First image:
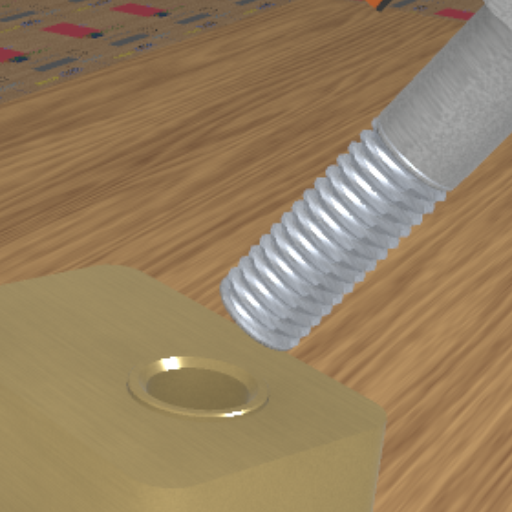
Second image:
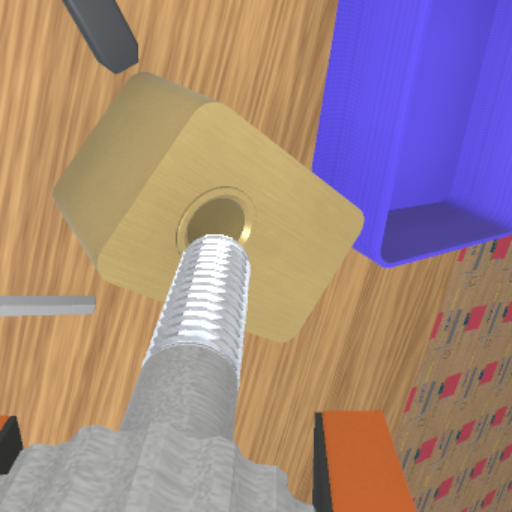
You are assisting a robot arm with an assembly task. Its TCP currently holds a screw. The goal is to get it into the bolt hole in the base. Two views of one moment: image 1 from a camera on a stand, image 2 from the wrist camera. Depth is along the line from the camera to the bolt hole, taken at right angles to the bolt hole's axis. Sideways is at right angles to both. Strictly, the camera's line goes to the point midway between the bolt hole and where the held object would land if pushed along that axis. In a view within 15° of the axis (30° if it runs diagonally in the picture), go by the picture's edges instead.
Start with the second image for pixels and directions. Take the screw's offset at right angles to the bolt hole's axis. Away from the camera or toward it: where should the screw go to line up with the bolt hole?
Away from it
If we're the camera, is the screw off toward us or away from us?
toward us
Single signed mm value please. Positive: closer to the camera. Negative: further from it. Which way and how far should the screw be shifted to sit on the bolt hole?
-6.0
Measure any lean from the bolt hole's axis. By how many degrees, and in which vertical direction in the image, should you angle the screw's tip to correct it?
24.8° down
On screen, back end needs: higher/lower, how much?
Higher, 24.8°
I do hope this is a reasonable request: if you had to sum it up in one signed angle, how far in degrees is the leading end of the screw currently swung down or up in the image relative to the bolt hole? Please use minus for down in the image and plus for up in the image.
+24.8°
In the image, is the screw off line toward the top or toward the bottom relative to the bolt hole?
Toward the bottom
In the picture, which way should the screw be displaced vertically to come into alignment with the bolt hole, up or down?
Up
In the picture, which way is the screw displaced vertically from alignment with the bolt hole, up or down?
Down
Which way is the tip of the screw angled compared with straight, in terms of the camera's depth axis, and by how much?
Away from the camera, 25.1°
